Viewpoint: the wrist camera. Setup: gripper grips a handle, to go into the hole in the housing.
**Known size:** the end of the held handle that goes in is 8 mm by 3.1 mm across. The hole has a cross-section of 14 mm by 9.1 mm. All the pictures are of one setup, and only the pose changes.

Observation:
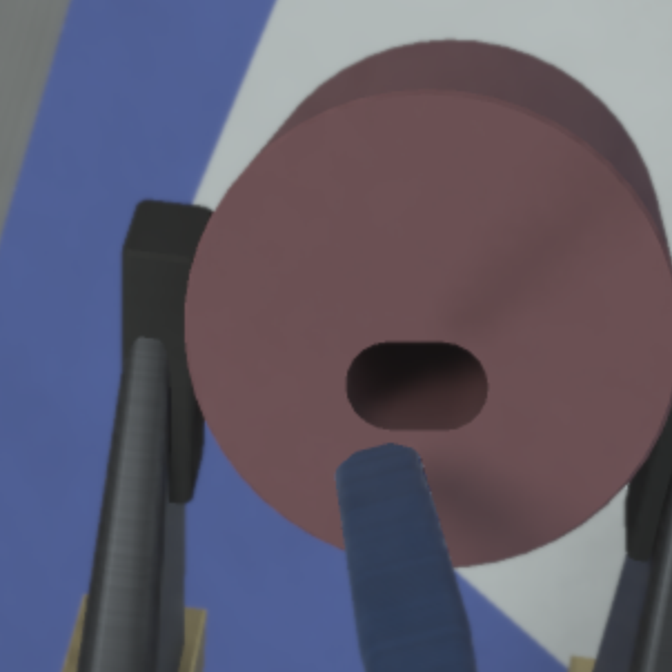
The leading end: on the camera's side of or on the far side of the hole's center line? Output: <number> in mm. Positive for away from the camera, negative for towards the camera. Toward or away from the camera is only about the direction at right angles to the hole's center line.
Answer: 3.8
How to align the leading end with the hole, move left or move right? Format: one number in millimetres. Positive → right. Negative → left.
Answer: 2.1
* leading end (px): (375, 456)

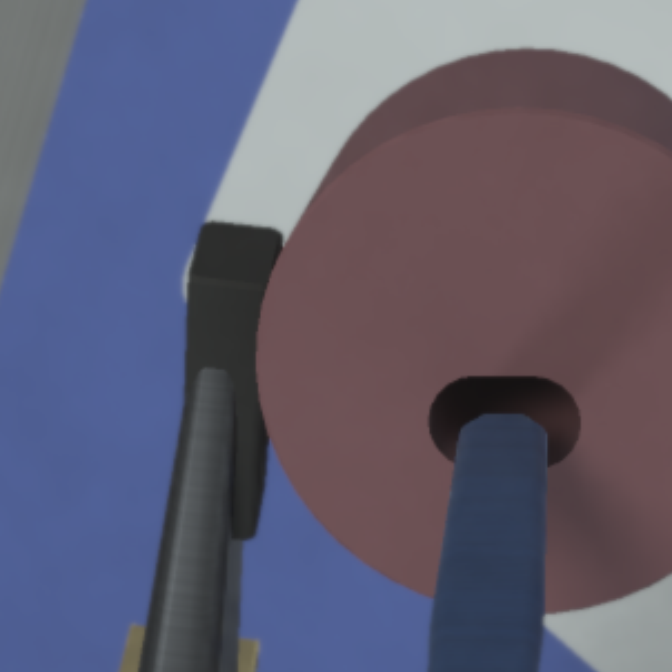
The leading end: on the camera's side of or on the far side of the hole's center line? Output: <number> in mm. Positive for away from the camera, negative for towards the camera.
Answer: 0.0
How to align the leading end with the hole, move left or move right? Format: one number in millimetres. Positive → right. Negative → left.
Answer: 0.0
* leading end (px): (504, 423)

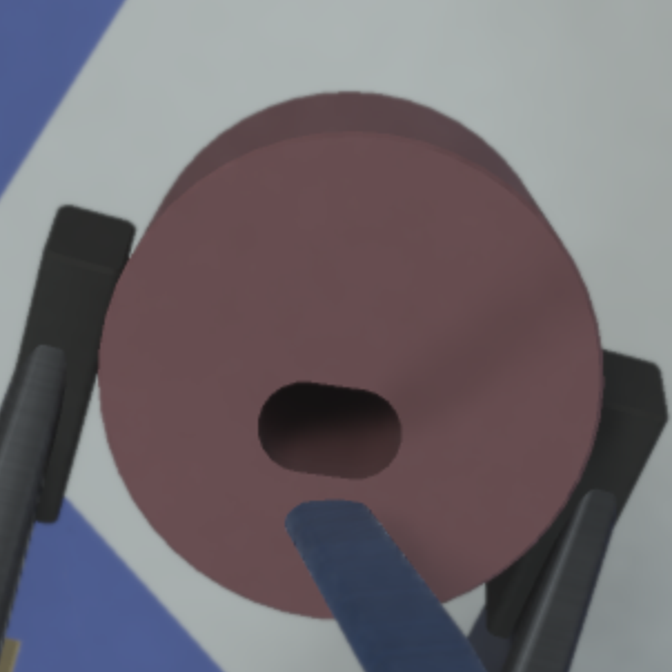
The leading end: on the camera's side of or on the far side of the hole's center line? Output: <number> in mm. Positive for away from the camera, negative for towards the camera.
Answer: 5.2
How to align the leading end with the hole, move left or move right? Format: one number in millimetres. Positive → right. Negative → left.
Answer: 0.6
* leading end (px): (321, 510)

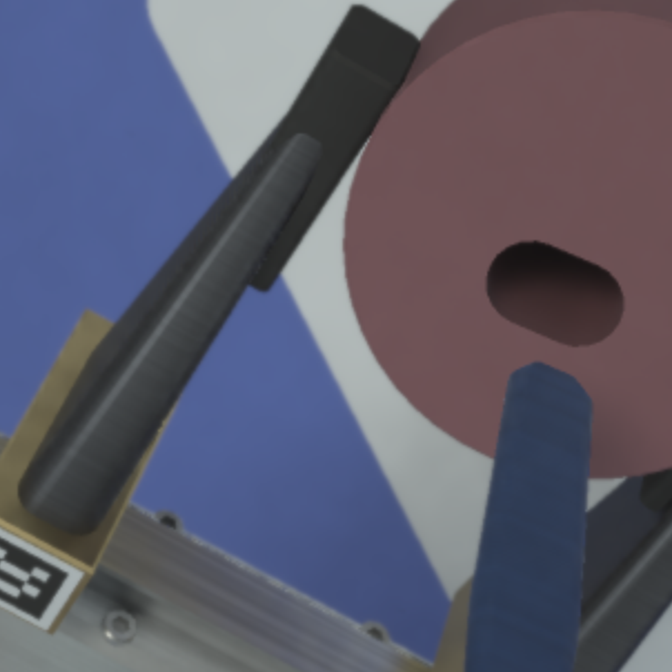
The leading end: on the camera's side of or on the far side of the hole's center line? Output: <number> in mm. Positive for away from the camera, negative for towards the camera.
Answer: 1.7
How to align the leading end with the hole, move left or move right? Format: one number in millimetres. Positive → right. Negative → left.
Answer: -0.6
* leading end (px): (552, 377)

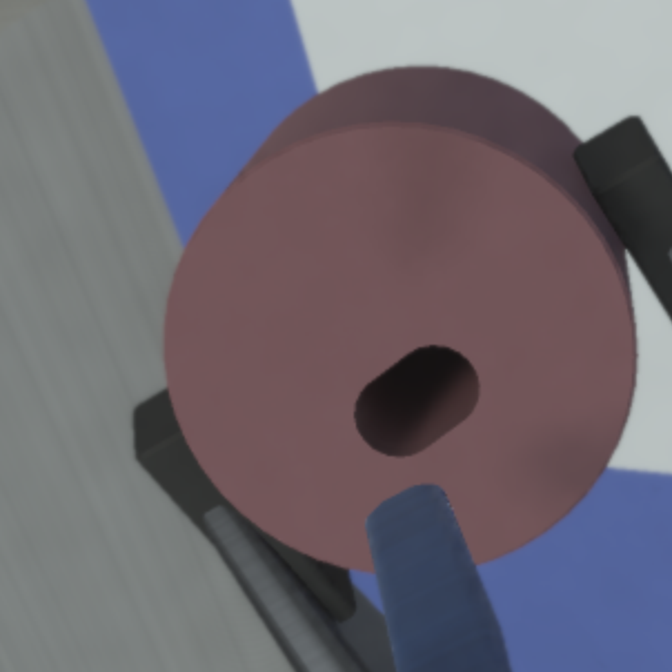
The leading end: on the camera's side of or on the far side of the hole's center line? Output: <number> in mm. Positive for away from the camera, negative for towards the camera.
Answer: 3.1
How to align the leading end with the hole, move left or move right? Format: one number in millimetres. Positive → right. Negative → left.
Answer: -0.8
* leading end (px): (402, 501)

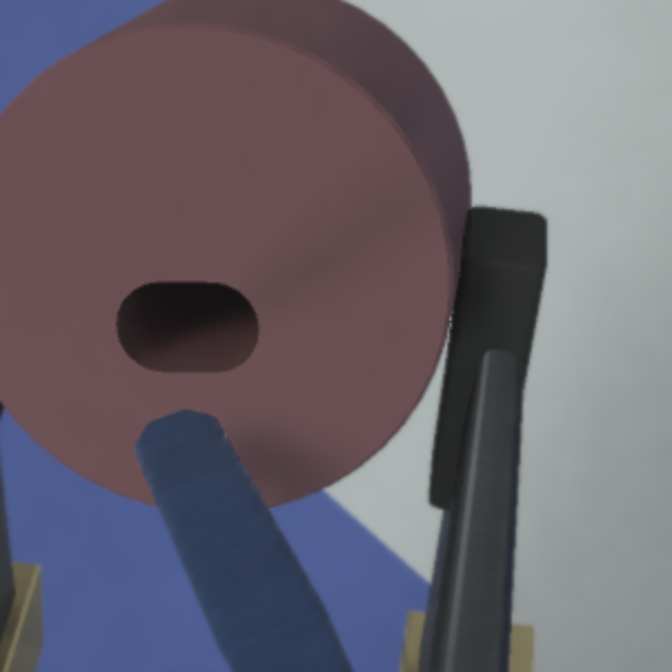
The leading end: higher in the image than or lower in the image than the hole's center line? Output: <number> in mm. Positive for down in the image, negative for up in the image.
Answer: 6.0
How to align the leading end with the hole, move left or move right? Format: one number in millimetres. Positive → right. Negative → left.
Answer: -0.4
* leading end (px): (169, 424)

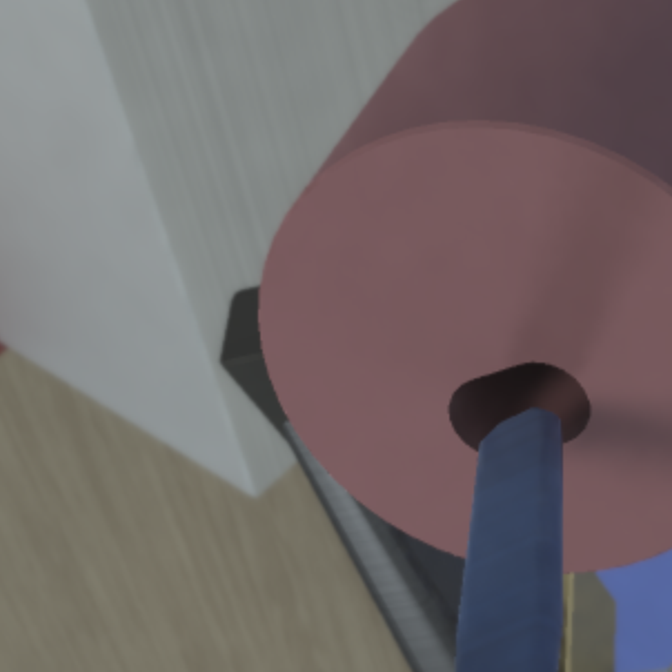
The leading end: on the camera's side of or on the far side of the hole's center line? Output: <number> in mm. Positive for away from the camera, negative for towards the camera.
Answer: 0.1
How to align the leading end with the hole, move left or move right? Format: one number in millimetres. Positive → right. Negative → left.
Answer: -0.7
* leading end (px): (521, 423)

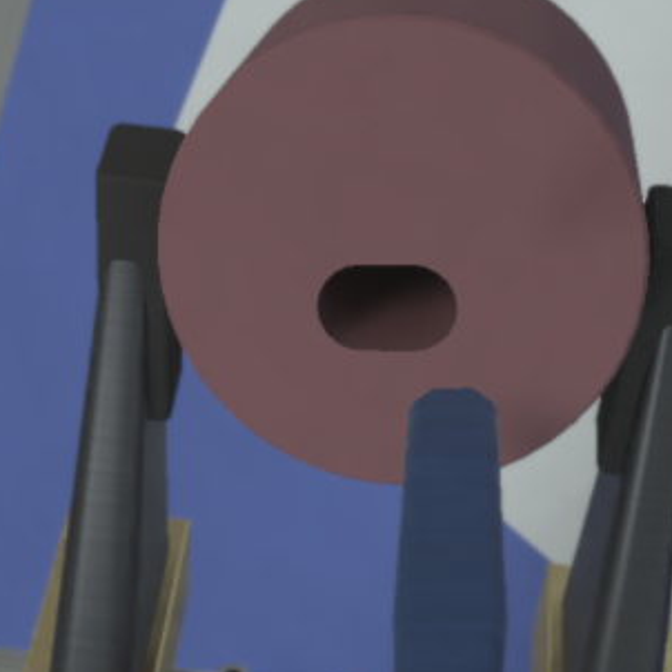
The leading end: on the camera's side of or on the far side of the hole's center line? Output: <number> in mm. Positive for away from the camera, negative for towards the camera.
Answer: 1.7
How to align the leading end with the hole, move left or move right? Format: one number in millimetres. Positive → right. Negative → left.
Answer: -7.9
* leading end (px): (453, 397)
